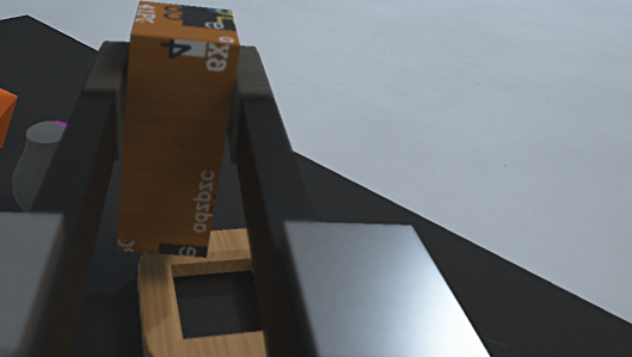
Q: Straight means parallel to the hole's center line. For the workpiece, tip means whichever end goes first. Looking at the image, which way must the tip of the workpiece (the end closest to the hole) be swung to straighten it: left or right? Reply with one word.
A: right
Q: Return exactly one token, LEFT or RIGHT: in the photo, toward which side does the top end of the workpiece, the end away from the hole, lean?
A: RIGHT
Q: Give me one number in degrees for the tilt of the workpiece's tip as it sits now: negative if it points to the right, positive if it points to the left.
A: +4°
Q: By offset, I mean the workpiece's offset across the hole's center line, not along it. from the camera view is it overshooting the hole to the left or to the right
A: to the left
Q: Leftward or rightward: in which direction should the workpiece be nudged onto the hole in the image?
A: Rightward
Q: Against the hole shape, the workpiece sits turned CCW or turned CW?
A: CW
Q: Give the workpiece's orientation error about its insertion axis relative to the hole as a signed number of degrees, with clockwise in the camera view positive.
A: 9°
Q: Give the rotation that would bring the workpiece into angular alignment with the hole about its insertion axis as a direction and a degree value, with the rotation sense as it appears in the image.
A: anticlockwise 9 deg
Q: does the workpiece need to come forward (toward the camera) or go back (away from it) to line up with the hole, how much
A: forward, 11.0 mm
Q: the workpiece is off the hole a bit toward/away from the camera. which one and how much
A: away, 11.0 mm
